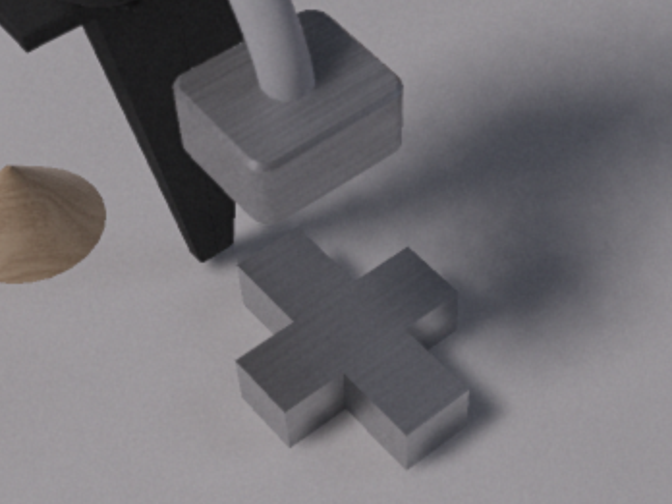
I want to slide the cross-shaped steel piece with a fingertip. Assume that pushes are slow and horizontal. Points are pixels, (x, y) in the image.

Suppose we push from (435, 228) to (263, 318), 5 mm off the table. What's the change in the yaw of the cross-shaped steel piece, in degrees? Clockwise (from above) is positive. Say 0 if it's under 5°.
-37
